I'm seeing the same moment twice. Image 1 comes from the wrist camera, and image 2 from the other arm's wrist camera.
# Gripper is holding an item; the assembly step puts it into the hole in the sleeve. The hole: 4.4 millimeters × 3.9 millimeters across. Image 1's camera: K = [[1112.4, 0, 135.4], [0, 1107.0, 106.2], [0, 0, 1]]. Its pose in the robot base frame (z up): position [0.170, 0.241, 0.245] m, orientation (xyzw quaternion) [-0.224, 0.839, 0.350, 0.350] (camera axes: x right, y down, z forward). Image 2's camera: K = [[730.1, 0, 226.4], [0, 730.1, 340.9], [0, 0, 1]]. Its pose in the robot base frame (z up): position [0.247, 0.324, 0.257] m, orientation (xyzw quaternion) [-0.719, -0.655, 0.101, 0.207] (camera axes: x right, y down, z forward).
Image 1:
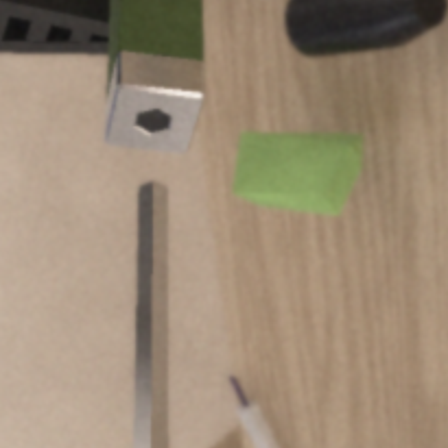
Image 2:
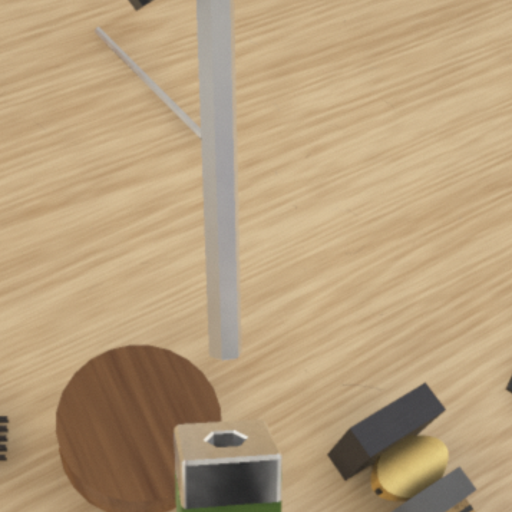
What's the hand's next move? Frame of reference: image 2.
Twist the item 10° clockwise, as seen from its tail end. Then guide it straight in.
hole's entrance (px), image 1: [153, 122]
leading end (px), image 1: [153, 189]
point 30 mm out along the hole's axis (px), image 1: [151, 357]
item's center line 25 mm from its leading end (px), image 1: [151, 399]
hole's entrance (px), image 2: [225, 438]
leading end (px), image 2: [225, 355]
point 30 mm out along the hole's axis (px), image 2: [224, 159]
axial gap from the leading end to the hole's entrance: 9.6 mm
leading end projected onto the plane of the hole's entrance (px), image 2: [226, 438]
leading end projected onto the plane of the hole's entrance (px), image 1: [153, 122]
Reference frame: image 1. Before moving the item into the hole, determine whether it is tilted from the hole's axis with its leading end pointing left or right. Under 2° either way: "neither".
neither
